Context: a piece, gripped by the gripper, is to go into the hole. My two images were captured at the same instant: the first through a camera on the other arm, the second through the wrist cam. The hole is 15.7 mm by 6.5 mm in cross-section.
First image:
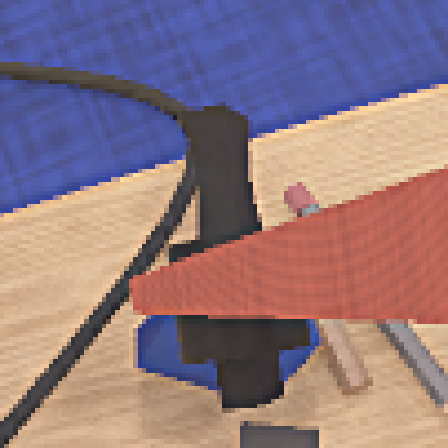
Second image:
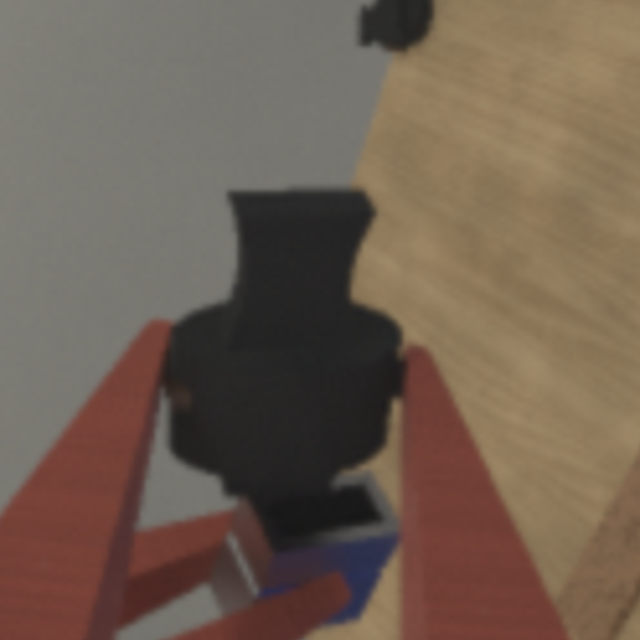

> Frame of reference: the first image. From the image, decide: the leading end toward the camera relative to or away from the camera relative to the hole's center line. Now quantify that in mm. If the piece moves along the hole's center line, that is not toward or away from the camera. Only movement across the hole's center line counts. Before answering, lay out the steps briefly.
The first image: leading end at [254, 403], hole at [280, 425]
The second image: leading end at [273, 481], hole at [324, 510]
Let g be the gap along the axis, d the offset away from the first image's camera, and s the offset to the right in the first image
s ≈ -4.3 mm
In the first image it looks 2.9 mm out along the axis: 1.0 g = 2.9
In the second image it looks -8.0 mm across the axis (right is positive): 0.74 d + 0.67 s = -8.0
Solving: g = 2.9 mm, d = -6.9 mm
=> Toward, 6.9 mm
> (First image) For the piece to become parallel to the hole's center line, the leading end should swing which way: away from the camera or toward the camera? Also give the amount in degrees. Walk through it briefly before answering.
If it were straight, the piece would be seen about 91° from end-on
It's seen about 86° from end-on
Its back end leans 91 - 86 = 5° toward the camera, so its leading end points away from the camera
=> Toward, 5 degrees
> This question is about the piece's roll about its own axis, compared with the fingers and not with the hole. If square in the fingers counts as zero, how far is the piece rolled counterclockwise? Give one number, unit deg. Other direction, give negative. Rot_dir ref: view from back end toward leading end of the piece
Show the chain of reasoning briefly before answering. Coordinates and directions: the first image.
Across its leading end, its midline runs from [235, 405] to [273, 401]
Square in the fingers, that would run from [237, 405] to [271, 401]
So it's rolled about 16° counterclockwise
=> +16
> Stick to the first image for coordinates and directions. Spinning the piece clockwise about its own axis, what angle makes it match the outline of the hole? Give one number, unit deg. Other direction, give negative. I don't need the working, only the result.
-12
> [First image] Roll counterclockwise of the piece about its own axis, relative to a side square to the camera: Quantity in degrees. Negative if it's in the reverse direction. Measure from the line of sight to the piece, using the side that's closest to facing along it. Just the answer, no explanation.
-14
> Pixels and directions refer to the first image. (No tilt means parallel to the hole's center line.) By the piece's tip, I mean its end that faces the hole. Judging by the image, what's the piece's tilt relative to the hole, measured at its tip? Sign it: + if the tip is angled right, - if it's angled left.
13°
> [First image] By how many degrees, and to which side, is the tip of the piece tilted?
13° to the right
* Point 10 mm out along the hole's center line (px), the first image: [286, 361]
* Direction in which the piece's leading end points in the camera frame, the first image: [0.13, 0.99, 0.02]
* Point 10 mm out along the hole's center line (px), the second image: [344, 464]
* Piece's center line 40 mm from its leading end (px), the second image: [299, 228]
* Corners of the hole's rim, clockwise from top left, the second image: [265, 500], [363, 485], [381, 520], [283, 536]
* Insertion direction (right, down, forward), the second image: [-0.27, 0.76, 0.59]
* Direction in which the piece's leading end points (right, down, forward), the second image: [-0.09, 0.88, 0.47]
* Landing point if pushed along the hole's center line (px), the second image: [268, 494]
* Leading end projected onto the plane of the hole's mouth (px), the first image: [252, 422]
